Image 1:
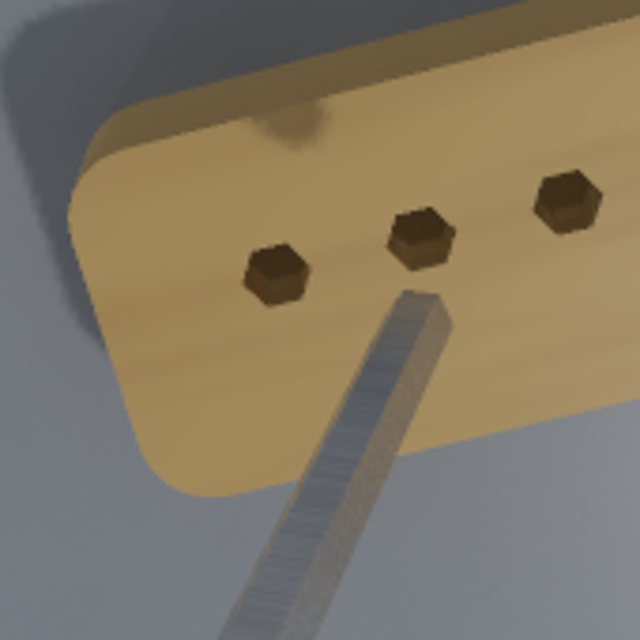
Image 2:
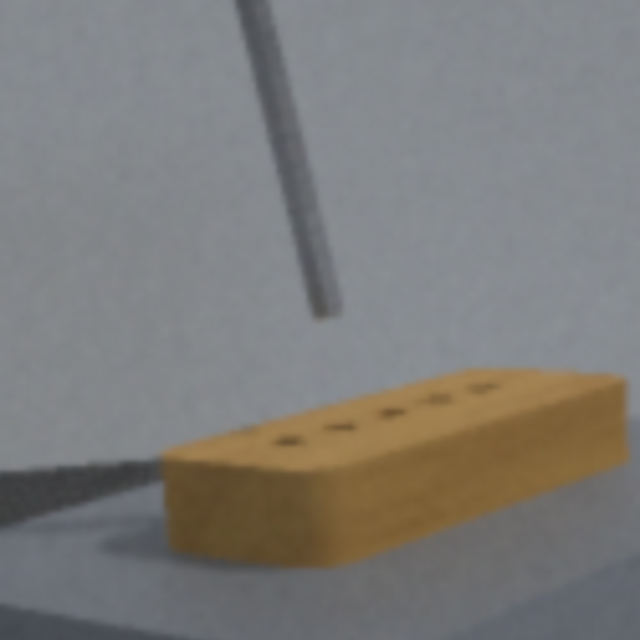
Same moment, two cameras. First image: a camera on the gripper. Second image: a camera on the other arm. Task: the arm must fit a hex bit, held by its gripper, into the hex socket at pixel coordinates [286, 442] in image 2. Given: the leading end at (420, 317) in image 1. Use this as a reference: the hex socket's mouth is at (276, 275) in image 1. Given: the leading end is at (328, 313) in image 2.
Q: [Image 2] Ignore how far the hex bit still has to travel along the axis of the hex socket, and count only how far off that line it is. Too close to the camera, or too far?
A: Too far.
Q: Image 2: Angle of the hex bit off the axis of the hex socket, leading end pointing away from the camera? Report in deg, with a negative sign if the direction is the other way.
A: 11
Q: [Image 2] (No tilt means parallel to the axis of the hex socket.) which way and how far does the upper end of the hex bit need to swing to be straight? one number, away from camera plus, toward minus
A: +11°
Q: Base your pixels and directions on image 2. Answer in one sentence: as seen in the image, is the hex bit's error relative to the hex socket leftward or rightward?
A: Its error is rightward.
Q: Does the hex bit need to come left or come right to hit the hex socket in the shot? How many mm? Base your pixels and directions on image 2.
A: Left, 5.7 mm
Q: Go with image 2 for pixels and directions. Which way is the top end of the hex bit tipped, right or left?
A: It's tipped left.
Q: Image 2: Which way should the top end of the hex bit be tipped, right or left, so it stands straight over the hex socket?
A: It should be tipped right.
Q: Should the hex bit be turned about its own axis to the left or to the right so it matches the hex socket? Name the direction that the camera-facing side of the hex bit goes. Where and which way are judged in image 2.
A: right
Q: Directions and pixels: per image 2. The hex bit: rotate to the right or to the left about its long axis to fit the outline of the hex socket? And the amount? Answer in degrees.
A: right, 17°
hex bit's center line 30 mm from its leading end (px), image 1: (290, 588)
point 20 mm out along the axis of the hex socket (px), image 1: (270, 401)
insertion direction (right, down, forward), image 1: [0.02, -0.34, 0.94]
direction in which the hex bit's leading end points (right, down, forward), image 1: [0.27, -0.39, 0.88]
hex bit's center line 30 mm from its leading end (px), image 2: (267, 66)
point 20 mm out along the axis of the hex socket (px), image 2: (274, 267)
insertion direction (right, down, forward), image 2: [0.07, 0.96, 0.28]
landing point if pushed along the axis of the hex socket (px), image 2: (335, 428)
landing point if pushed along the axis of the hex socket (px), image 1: (410, 239)
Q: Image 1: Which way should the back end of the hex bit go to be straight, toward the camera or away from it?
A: Toward the camera, by 3°.
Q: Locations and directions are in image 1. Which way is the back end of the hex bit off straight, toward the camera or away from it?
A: Away from the camera, by 3°.
